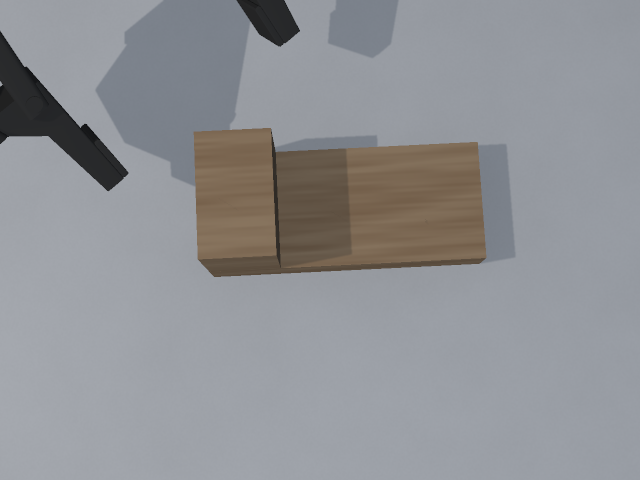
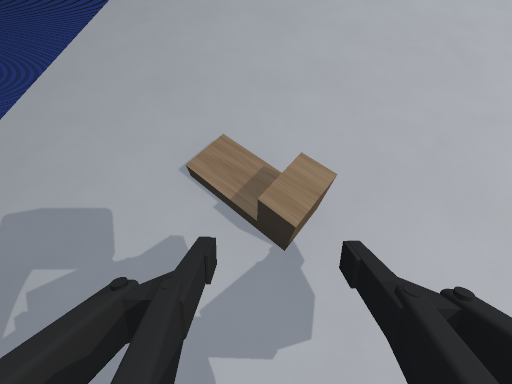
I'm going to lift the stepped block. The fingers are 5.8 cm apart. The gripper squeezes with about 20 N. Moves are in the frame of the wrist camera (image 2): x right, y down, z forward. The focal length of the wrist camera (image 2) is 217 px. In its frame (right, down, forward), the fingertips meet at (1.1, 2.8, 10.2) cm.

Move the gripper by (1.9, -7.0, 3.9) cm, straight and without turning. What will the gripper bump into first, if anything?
Nothing
